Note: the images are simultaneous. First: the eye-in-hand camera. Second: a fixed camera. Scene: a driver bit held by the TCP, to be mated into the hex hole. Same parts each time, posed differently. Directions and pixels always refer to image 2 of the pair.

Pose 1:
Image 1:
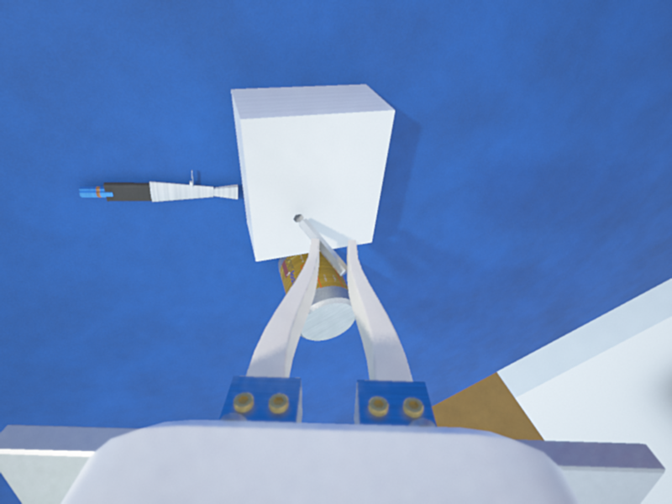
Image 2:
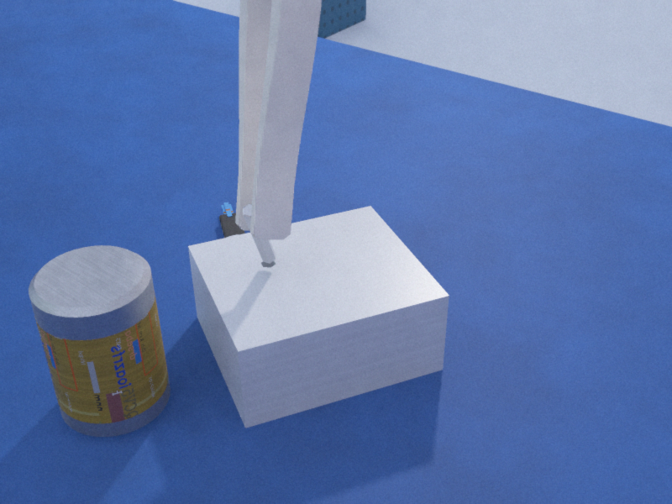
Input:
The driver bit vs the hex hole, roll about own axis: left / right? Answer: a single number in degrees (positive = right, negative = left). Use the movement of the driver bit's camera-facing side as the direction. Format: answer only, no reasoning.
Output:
-16
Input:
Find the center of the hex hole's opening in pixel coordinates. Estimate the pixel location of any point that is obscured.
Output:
(268, 263)
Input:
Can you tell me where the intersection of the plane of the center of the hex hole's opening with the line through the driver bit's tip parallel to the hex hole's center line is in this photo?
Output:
(269, 265)

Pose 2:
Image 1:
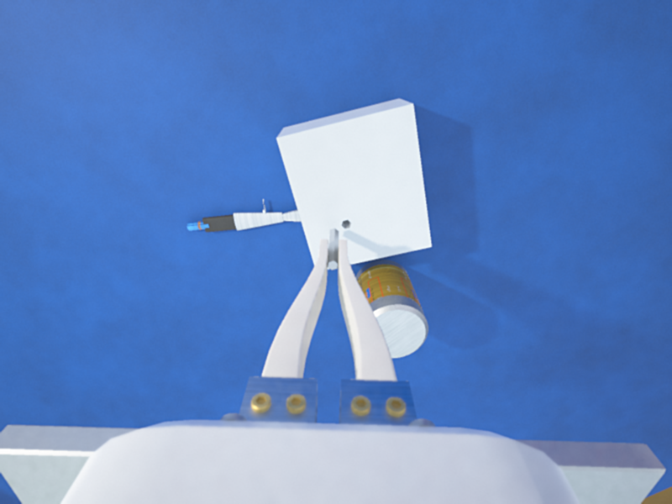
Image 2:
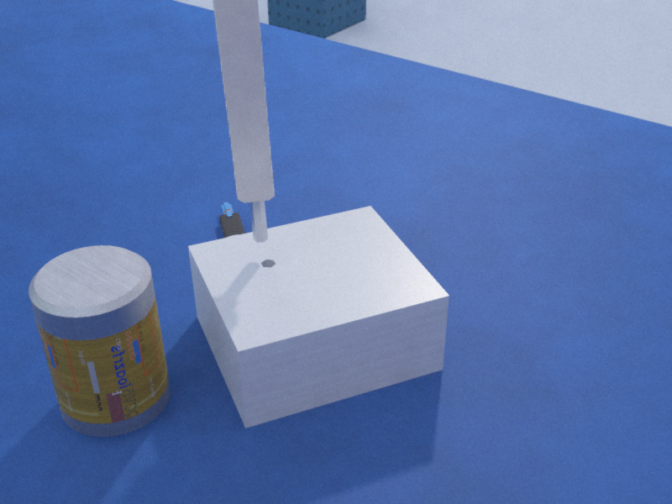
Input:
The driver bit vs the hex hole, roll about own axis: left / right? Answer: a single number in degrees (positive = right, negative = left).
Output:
8
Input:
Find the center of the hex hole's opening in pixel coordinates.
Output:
(268, 263)
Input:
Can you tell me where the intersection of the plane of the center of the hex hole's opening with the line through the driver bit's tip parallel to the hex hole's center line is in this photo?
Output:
(261, 253)

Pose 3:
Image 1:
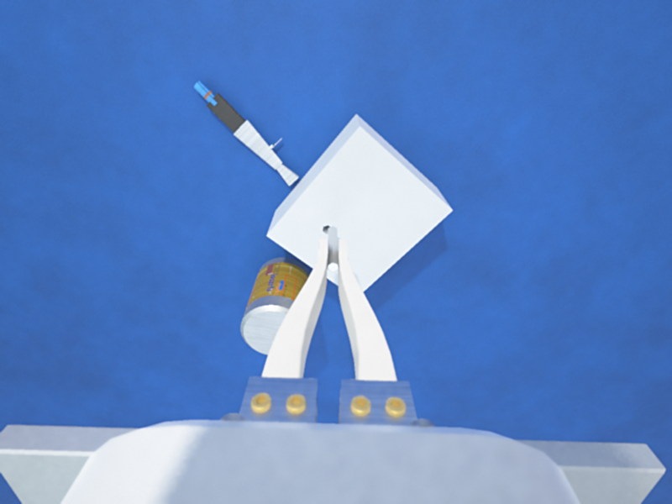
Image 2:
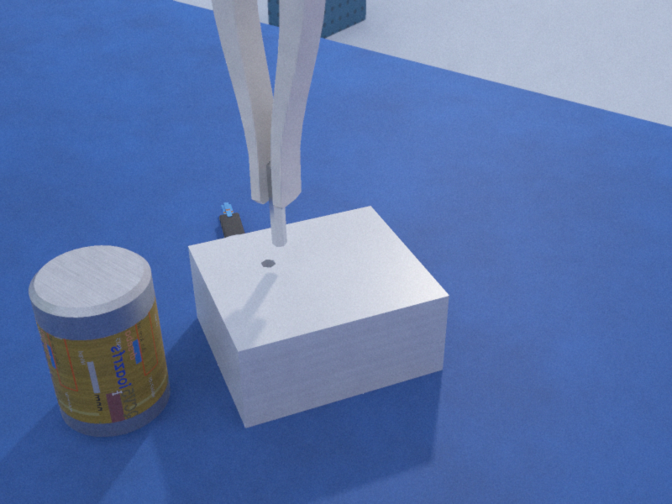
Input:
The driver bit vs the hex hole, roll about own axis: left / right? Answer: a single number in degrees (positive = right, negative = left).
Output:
16
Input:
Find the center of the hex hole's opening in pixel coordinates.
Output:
(268, 263)
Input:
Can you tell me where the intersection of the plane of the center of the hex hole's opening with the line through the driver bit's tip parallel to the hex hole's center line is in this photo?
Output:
(280, 260)

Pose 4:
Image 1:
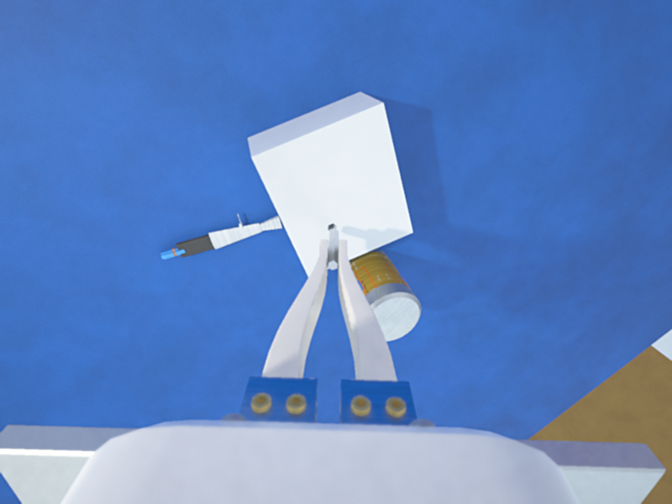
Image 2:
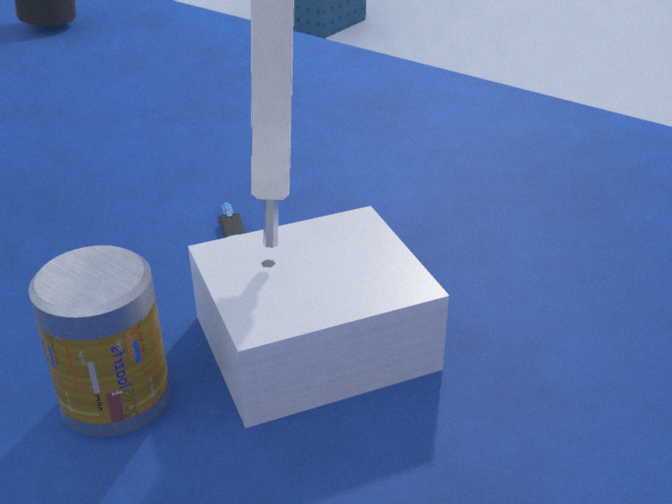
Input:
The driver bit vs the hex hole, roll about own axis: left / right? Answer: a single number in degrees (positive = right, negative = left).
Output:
2
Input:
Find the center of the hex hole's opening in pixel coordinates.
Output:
(268, 263)
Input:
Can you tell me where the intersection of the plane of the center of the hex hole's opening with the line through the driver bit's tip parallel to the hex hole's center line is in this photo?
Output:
(271, 261)

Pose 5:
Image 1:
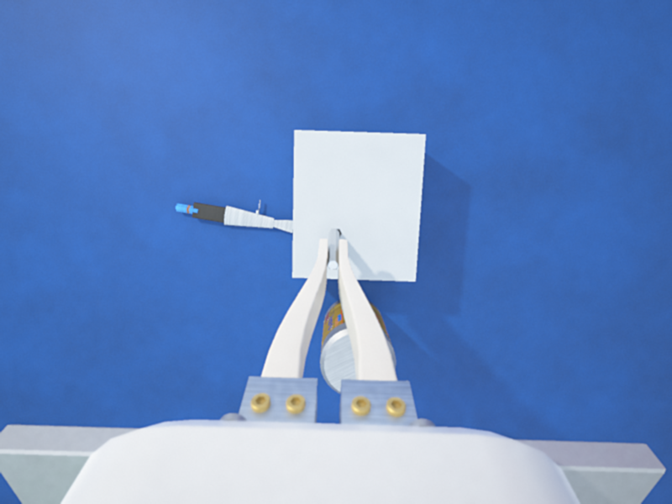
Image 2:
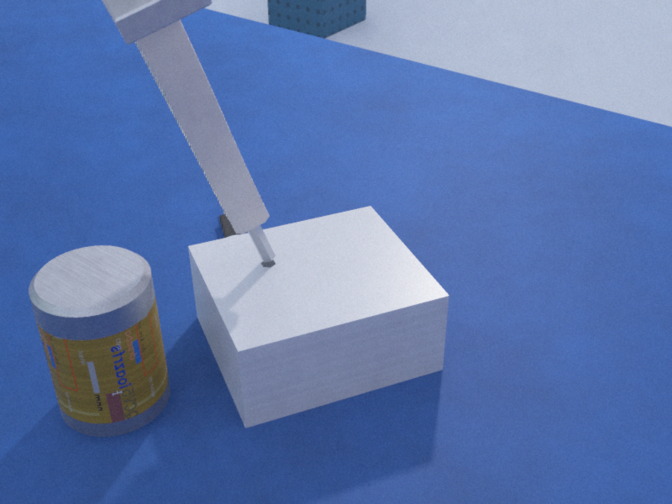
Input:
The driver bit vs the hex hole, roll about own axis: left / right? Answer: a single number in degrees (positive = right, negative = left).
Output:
7
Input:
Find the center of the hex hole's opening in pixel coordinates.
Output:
(268, 263)
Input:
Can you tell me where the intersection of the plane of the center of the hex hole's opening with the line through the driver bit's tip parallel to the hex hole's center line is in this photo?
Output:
(268, 261)

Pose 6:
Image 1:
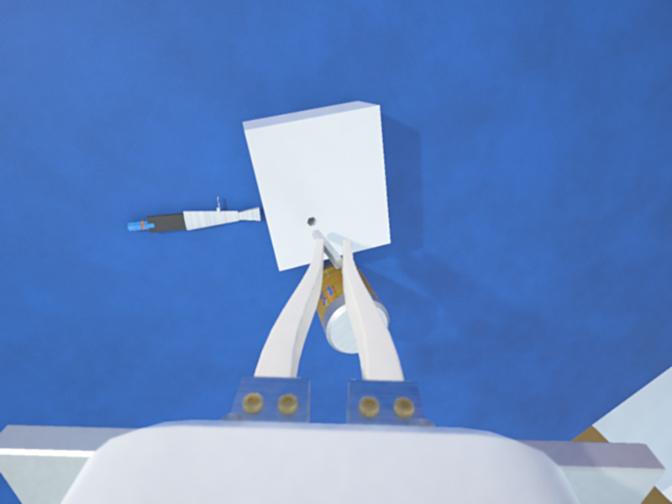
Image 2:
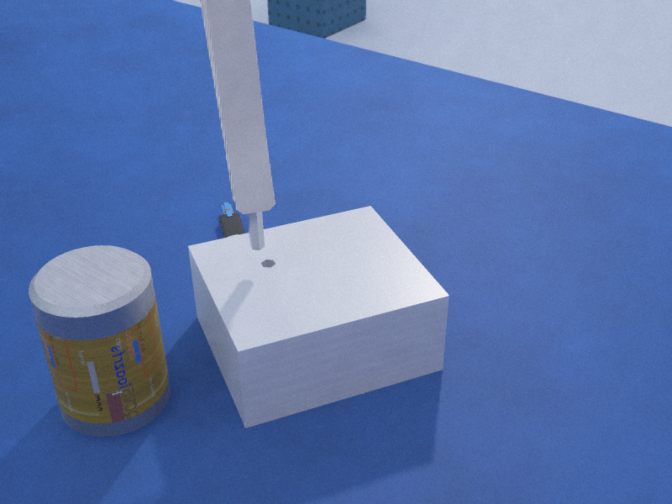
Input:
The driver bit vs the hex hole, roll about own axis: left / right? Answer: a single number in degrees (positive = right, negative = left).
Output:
-1
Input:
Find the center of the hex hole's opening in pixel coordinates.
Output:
(268, 263)
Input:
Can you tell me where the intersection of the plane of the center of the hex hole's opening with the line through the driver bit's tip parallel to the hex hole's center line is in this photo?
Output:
(258, 265)
